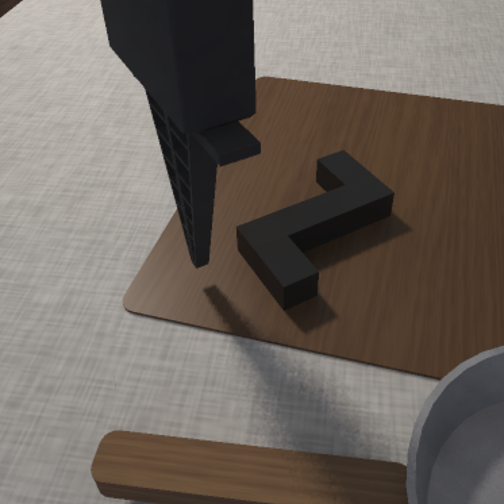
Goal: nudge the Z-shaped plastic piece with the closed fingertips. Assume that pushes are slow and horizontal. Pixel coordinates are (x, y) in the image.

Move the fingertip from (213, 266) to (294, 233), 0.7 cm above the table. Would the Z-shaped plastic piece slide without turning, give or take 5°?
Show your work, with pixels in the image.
In the image, it goes mostly right.
The center of mass is at (317, 220).
The push's line passes through the center of mass.
Pushing right, through the center of mass, slides it with almost no turn.
Answer: Yes
